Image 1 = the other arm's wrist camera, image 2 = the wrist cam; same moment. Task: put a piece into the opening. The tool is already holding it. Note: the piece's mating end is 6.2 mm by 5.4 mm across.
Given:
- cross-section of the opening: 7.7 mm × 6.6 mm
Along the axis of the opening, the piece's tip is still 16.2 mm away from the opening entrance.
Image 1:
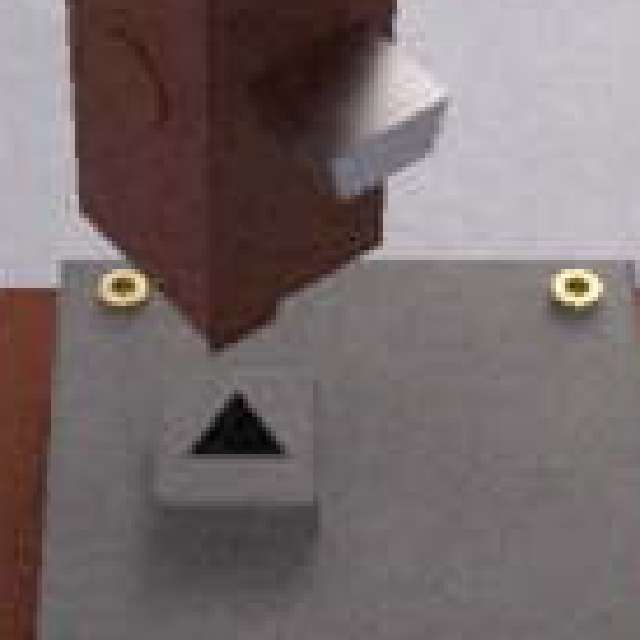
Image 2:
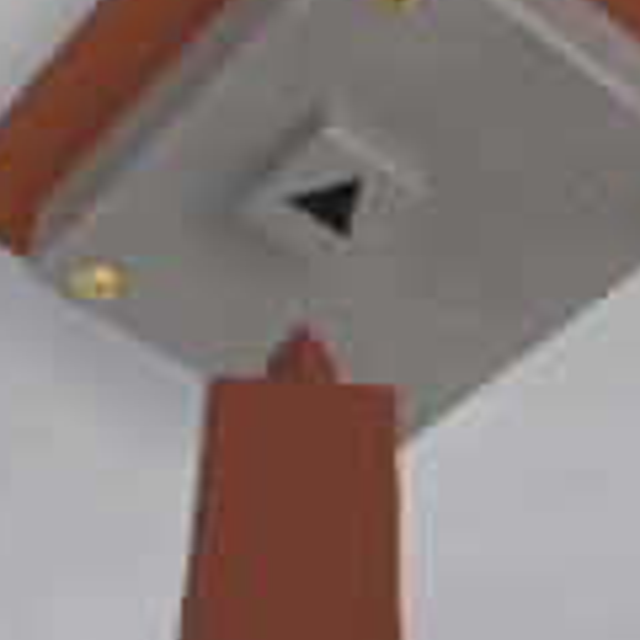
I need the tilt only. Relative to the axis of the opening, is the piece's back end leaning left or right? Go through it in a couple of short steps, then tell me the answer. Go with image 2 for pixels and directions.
Tip at [301, 346]
20 mm back along its center line: [293, 539]
If it were straight, that would be at [301, 533]
The difference has a component of 8.1 px left
At about 12.91 px/mm, that's 8.1 / 12.91 = 0.6 mm
Its back end leans asin(0.6 / 20) = 2° that way, so its tip points right
So: Left

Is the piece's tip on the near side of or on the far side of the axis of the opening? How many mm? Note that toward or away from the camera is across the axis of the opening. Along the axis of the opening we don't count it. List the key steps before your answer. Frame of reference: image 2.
Image 2: tip at [301, 346], opening at [330, 205]
Image 1: tip at [229, 324], opening at [237, 433]
Let g be the gap along the axis, d the offset away from image 2's camera, and s the offset to the right in image 2
s ≈ -2.7 mm
In image 2 it looks 12.3 mm out along the axis: 0.65 g + 0.76 d + 0.01 s = 12.3
In image 1 it looks 8.0 mm out along the axis: 0.66 g - 0.57 d + 0.48 s = 8.0
Solving: g = 16.2 mm, d = 2.4 mm
So: Far side, 2.4 mm

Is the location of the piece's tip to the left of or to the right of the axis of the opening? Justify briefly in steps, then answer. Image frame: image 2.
Tip at [301, 346], opening at [330, 205]
Gap along the axis ≈ 16.2 mm
Pushed straight in, it lands at [302, 225]
Its miss has a component of 28.6 px left
Scale that way ≈ 10.47 px/mm
Offset = 28.6 / 10.47 = 2.7 mm
So: Left

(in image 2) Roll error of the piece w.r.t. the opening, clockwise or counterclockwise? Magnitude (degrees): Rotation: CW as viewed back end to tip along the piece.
Counterclockwise, 37 deg

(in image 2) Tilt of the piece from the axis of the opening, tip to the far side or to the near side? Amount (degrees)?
Near side, 2 deg

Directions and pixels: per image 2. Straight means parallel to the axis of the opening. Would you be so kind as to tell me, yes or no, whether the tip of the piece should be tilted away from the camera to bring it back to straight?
Yes
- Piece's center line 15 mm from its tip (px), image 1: [229, 183]
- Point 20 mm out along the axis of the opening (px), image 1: [236, 252]
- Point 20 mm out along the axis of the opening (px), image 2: [333, 358]
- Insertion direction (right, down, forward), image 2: [0.02, -0.65, 0.76]
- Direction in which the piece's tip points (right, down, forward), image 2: [0.05, -0.68, 0.73]
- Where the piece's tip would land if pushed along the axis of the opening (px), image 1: [230, 468]

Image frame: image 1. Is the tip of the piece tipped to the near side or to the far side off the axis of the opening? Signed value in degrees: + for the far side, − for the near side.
3

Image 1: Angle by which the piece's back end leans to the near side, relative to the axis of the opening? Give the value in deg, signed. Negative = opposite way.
3
